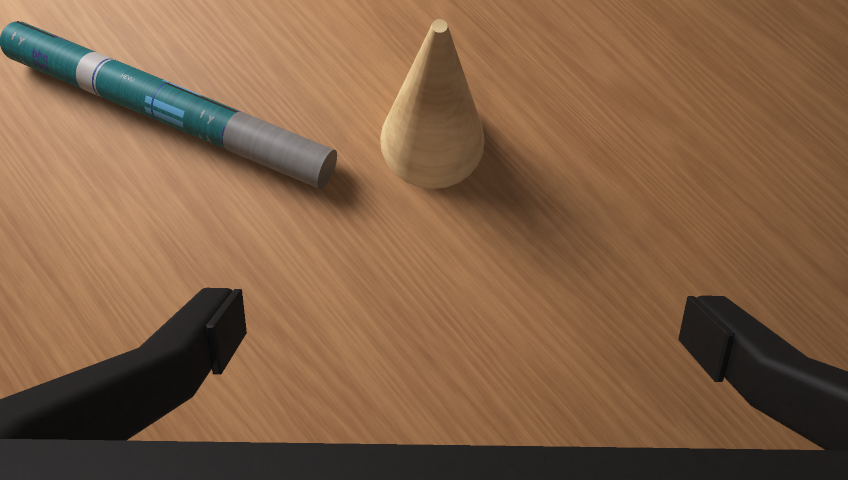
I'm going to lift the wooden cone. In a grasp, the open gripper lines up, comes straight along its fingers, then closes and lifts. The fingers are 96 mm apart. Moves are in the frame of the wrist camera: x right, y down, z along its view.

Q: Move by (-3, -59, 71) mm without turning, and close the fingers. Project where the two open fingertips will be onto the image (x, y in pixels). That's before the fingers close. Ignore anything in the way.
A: (305, 116) and (576, 121)

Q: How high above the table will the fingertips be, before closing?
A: 28 mm

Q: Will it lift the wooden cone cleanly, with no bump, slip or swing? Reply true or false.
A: true
